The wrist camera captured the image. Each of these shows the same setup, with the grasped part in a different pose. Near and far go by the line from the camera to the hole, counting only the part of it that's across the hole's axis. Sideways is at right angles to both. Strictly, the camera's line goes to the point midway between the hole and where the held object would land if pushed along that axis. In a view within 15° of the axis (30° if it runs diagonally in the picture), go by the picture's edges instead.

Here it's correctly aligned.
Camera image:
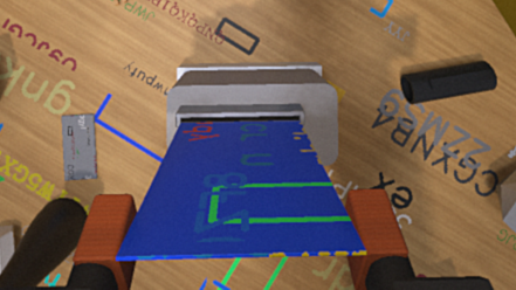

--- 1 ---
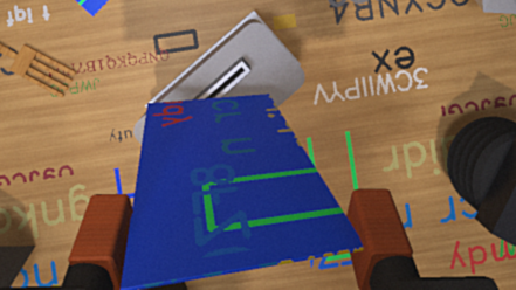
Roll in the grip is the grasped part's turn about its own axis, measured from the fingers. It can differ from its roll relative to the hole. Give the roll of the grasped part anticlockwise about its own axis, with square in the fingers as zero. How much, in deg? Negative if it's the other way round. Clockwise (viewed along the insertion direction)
-1
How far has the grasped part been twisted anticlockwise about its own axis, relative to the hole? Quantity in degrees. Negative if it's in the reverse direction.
-40
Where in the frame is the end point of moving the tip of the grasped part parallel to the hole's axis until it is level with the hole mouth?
(211, 94)

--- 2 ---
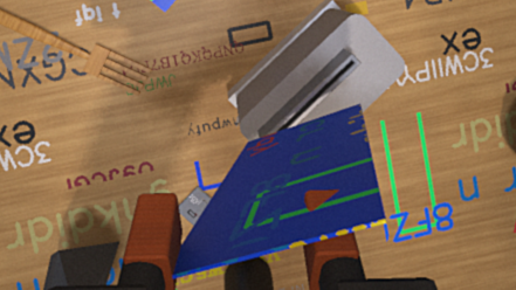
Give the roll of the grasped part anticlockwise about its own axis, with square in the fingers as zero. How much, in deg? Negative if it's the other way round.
22
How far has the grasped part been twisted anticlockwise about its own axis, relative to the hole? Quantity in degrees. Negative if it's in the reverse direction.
-20
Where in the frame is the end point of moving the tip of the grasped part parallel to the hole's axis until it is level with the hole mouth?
(298, 117)

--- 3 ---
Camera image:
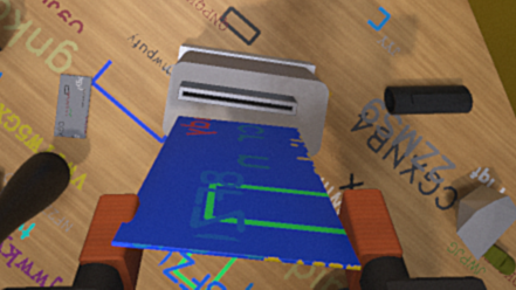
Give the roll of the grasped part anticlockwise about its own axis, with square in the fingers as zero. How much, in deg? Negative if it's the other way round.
-7
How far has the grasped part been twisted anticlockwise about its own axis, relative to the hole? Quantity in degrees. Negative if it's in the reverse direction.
2
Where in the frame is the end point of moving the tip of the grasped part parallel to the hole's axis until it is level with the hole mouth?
(237, 110)

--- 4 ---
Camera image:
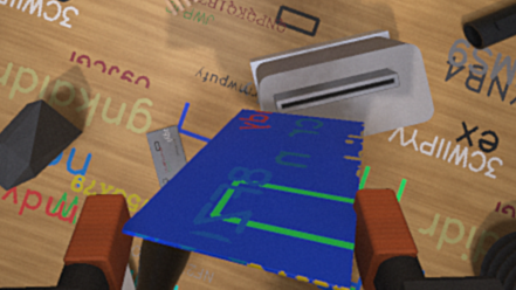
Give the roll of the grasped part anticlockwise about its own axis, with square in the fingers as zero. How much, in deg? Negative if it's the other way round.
1
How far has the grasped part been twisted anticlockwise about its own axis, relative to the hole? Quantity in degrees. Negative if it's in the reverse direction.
-12
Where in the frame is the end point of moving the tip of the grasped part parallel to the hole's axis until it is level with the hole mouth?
(295, 107)

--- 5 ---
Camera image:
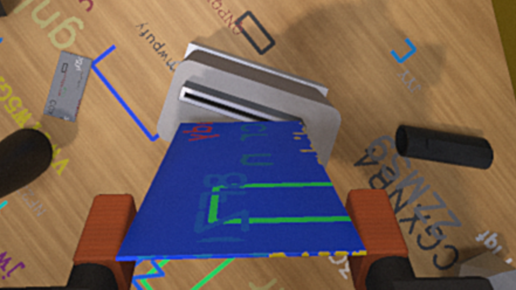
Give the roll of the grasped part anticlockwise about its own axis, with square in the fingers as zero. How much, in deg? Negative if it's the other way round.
0
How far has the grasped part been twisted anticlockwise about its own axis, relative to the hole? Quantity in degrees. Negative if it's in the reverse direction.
19
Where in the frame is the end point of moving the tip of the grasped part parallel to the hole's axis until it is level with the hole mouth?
(240, 121)

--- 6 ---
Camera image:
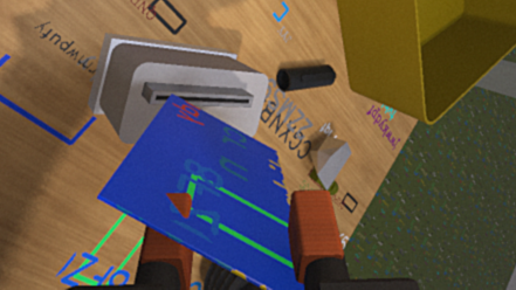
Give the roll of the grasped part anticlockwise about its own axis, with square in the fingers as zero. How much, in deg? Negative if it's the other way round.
-30
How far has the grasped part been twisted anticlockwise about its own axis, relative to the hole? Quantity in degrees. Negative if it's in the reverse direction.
-15
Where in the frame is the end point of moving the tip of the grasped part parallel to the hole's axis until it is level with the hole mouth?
(200, 103)

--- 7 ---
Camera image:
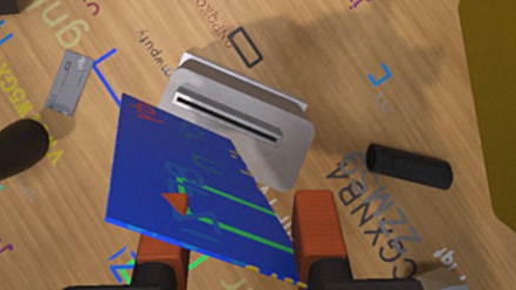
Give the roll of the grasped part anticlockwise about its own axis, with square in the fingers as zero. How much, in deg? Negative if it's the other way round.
-30
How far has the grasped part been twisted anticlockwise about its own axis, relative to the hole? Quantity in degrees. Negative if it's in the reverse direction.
-5
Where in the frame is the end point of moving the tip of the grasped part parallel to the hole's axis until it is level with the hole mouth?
(186, 103)
